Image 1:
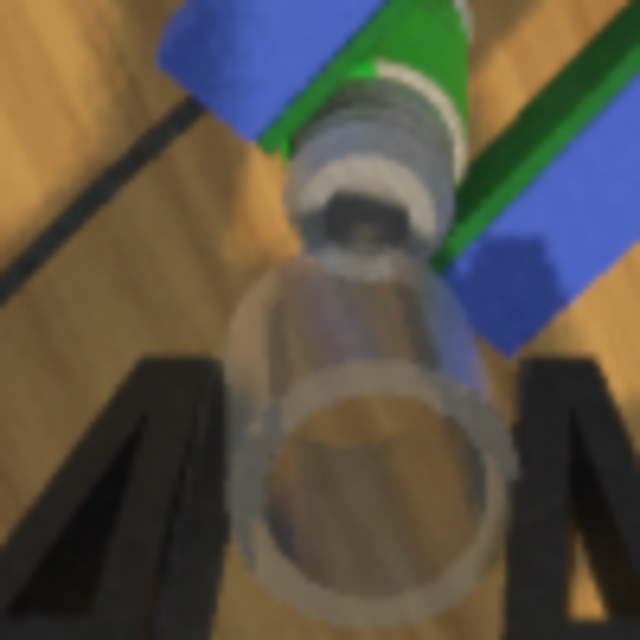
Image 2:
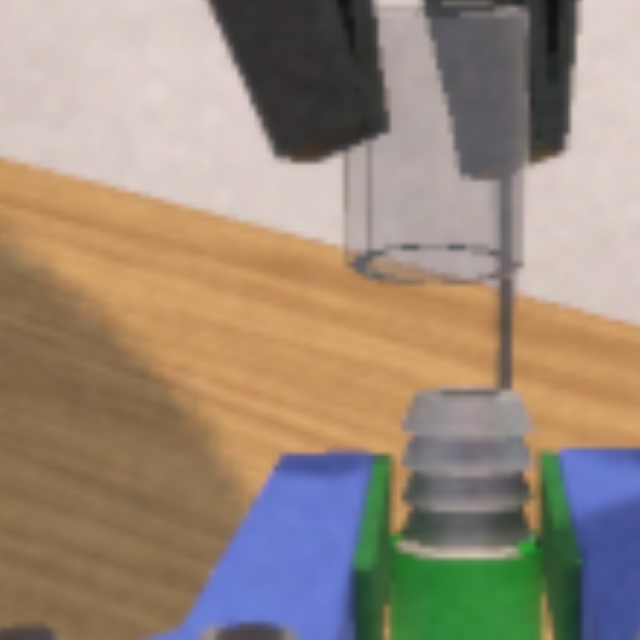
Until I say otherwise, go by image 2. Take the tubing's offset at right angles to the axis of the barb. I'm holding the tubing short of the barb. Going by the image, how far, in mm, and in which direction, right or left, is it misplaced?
3.4 mm, left

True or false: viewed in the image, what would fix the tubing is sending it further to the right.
True

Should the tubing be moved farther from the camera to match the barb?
No

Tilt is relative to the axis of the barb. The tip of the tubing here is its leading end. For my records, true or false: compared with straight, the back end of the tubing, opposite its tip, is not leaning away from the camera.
True
